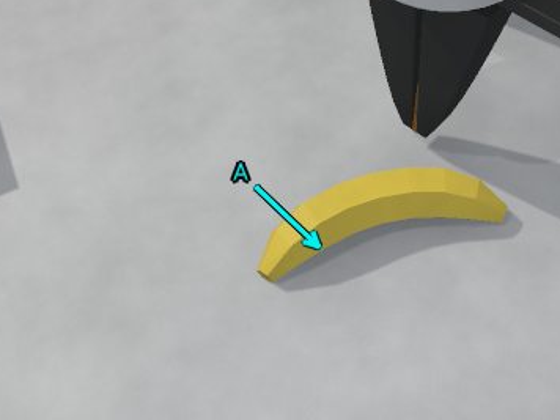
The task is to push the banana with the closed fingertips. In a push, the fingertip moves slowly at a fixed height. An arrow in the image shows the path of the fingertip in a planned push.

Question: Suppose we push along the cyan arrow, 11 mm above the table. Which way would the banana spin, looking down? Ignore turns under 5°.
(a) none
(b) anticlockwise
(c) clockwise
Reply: b
